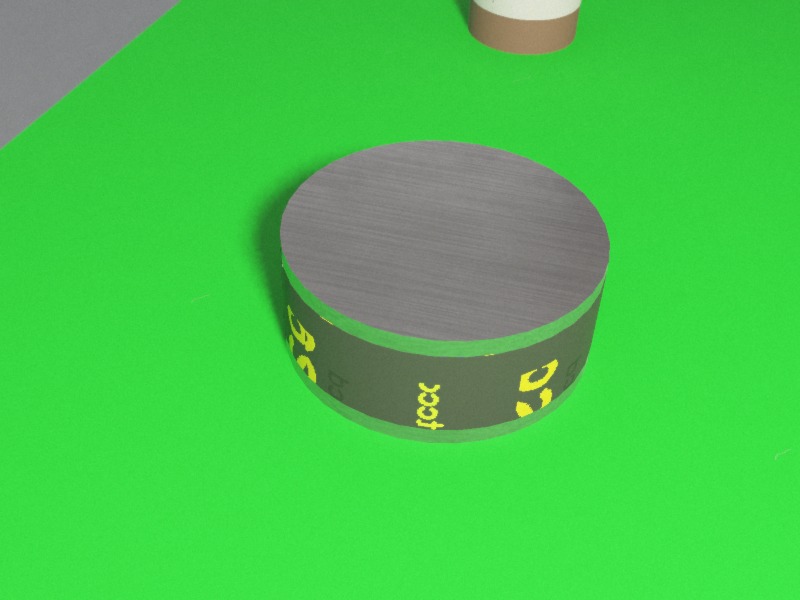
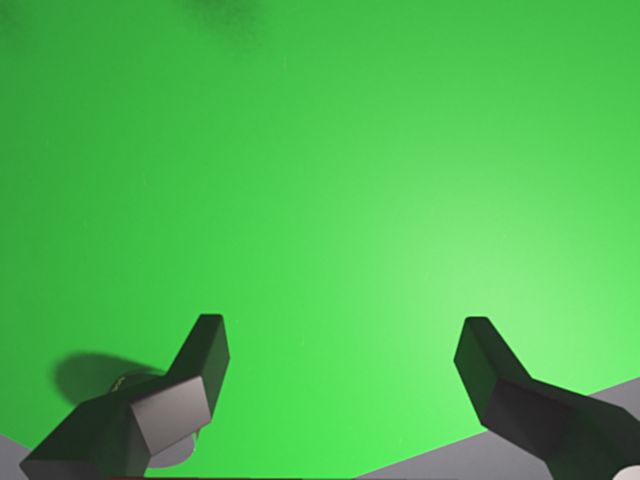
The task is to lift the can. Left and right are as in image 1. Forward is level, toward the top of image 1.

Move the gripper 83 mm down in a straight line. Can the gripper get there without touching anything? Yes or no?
Yes
